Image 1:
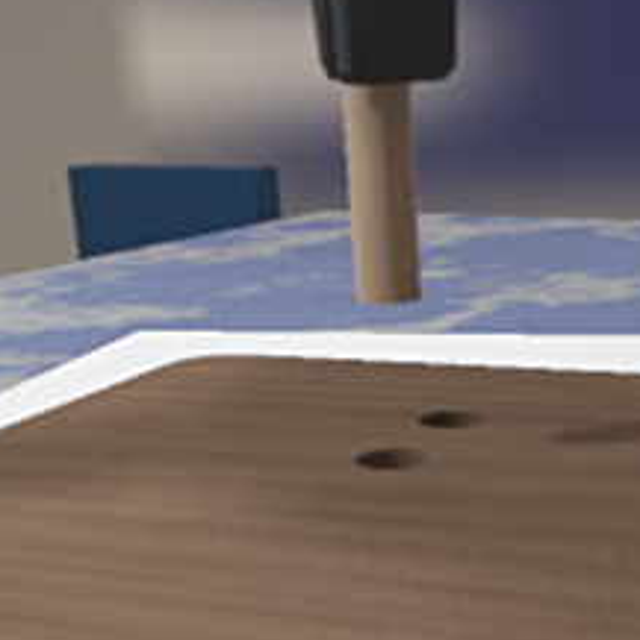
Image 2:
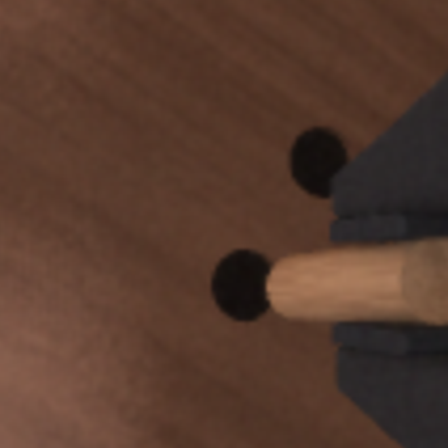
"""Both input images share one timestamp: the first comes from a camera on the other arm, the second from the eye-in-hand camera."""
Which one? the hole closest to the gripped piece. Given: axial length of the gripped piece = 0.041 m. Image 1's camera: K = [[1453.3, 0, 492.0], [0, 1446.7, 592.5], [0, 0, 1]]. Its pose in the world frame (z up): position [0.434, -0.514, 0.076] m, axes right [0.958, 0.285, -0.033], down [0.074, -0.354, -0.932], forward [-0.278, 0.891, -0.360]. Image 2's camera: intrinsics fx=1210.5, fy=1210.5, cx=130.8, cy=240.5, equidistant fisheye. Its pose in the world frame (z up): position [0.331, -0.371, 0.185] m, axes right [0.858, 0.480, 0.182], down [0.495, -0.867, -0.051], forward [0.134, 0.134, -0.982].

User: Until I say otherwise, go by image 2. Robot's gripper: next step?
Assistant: It's lined up and straight, so guide it straight in.
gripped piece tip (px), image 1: [389, 299]
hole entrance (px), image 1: [393, 458]
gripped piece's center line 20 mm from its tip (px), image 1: [379, 128]
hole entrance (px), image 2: [247, 285]
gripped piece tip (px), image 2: [297, 287]
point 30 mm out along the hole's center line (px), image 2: [320, 281]
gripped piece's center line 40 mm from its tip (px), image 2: [437, 280]
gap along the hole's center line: 20.4 mm
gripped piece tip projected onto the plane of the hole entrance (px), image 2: [251, 289]
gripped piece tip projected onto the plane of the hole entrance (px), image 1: [398, 459]
